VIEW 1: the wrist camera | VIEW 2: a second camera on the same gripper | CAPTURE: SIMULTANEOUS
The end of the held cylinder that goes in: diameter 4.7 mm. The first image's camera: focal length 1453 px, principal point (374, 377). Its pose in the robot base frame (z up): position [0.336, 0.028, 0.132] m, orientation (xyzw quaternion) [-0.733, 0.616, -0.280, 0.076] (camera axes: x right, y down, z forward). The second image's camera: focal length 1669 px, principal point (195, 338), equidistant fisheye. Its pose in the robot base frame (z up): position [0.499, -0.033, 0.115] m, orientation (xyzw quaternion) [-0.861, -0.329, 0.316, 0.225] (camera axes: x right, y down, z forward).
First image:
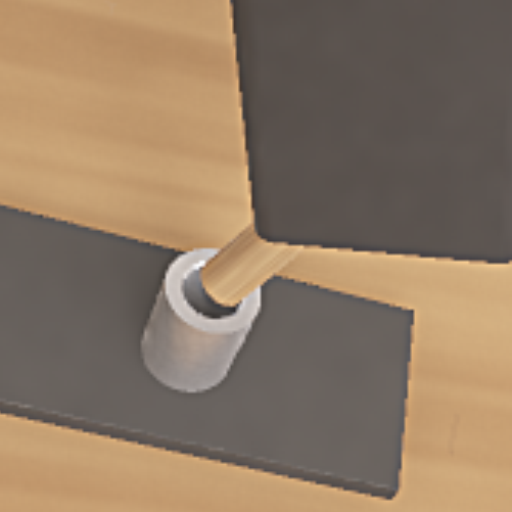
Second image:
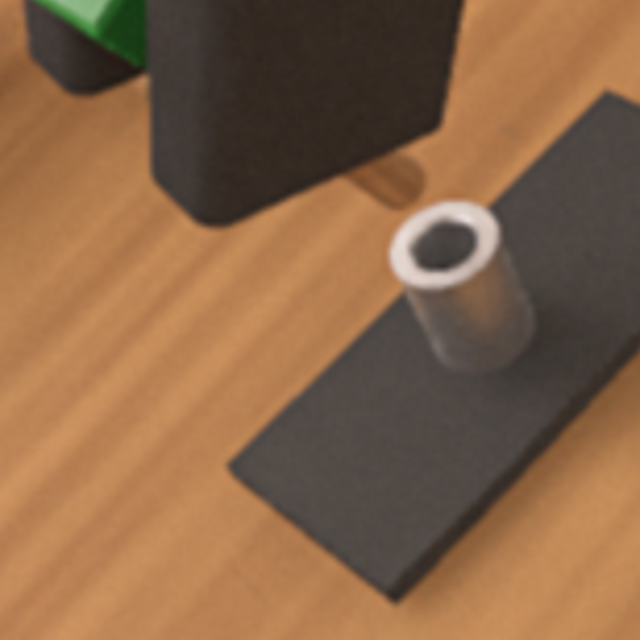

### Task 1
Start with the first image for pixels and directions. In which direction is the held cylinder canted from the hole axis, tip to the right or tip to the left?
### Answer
left

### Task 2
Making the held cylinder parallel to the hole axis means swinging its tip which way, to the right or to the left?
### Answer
right

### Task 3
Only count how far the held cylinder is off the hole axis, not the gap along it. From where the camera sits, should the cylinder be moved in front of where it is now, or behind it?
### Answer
behind

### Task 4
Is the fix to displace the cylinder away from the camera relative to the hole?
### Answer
Yes

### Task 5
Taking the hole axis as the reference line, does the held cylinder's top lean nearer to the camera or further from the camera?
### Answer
further

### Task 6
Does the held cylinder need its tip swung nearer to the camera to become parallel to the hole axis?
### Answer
no
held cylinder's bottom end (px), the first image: (222, 282)
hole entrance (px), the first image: (213, 290)
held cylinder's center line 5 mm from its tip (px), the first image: (254, 256)
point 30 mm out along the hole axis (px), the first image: (299, 97)
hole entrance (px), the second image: (443, 243)
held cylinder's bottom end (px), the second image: (401, 184)
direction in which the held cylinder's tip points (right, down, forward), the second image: [0.56, 0.26, 0.79]
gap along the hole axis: 5.9 mm
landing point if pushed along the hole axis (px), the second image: (422, 229)
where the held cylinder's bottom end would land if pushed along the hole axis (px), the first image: (207, 314)
